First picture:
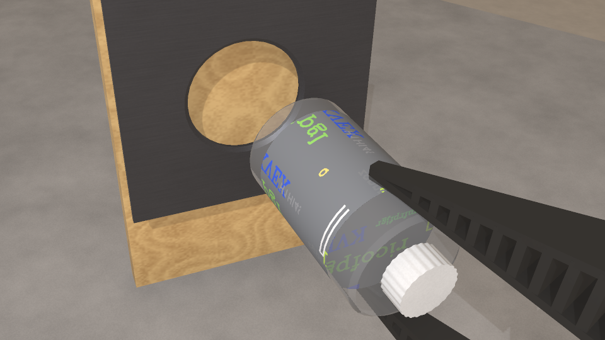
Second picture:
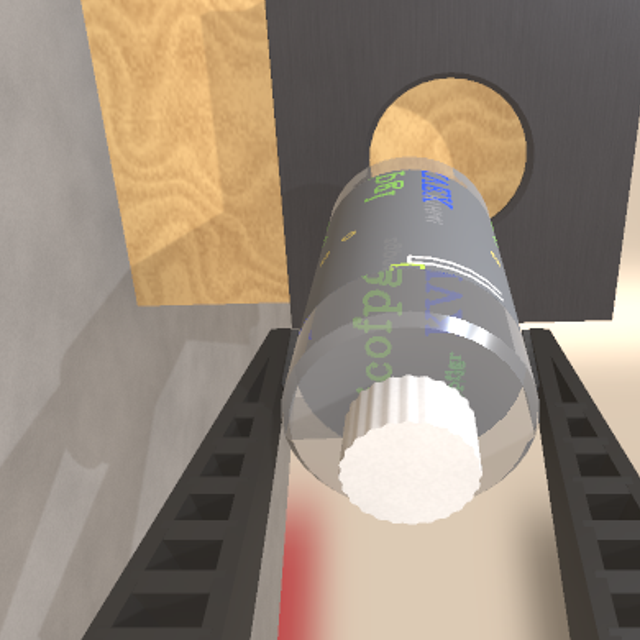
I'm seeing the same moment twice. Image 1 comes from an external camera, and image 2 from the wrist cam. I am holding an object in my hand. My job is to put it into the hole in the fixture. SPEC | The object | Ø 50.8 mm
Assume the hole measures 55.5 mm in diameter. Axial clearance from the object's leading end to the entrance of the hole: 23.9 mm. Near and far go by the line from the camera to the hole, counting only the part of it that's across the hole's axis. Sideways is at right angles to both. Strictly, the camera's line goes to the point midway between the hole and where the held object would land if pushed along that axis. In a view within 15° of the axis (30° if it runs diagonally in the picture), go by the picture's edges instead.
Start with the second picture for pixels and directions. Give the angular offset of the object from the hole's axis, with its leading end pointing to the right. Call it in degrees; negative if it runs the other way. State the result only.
4.3
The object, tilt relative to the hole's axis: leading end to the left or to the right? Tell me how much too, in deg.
right, 4.3°
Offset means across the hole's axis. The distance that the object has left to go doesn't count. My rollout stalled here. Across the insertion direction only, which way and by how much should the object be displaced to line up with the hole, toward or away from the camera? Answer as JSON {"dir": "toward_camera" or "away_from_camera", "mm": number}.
{"dir": "toward_camera", "mm": 12.0}
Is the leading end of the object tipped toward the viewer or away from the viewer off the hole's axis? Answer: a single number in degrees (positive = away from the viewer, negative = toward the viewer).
-4.5
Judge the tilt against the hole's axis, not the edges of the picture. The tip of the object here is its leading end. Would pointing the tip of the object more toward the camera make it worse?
Yes
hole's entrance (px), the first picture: (246, 98)
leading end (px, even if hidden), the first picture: (298, 144)
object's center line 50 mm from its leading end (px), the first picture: (355, 208)
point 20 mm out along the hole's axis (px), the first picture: (261, 118)
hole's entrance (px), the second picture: (449, 160)
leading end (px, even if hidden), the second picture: (410, 230)
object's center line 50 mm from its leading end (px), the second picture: (410, 318)
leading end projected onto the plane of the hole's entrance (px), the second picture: (406, 207)
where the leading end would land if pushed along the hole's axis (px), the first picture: (279, 119)
